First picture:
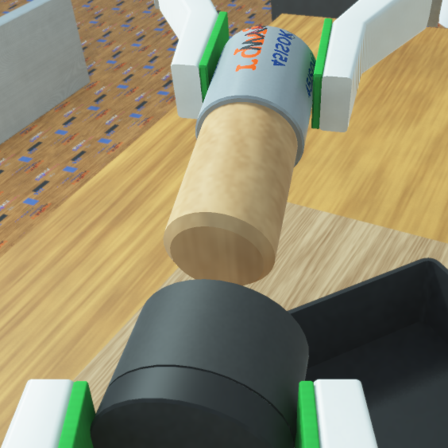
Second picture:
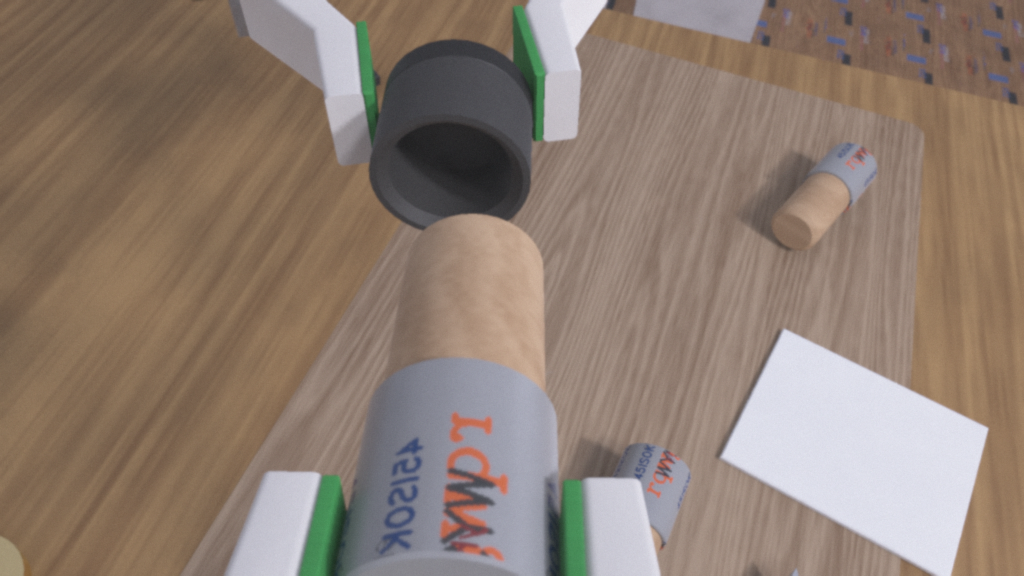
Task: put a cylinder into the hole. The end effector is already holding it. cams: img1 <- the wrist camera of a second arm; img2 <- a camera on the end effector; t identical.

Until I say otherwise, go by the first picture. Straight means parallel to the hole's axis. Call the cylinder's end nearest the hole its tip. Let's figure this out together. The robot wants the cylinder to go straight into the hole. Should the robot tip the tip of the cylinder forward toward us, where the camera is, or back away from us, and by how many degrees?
Forward toward us, 9 degrees.
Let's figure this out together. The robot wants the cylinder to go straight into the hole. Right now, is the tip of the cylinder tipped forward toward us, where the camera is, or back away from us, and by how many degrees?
Back away from us, 9 degrees.
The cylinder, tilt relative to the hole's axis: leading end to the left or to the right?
right
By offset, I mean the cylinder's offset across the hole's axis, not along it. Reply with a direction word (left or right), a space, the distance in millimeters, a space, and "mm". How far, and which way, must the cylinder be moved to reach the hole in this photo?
right 6 mm
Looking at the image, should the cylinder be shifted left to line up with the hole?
No
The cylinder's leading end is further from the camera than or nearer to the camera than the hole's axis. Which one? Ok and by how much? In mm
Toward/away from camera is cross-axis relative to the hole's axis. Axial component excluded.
further, 2 mm
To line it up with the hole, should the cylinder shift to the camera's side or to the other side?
the camera's side
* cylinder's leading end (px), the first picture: (216, 258)
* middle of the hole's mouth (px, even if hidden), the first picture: (222, 342)
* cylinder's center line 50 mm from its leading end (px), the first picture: (258, 106)
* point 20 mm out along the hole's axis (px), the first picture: (244, 267)
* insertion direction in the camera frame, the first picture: [-0.20, 0.62, -0.76]
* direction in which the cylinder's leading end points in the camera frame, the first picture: [-0.19, 0.74, -0.65]
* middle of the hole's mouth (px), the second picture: (449, 179)
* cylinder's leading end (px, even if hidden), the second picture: (475, 262)
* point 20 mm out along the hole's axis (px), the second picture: (441, 255)
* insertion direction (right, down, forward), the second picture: [0.03, -0.76, 0.65]
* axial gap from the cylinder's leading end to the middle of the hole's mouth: 22 mm
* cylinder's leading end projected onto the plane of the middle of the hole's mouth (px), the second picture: (482, 180)
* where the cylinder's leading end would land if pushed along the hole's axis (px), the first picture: (189, 337)
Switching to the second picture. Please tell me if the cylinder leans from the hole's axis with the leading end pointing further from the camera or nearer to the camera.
further
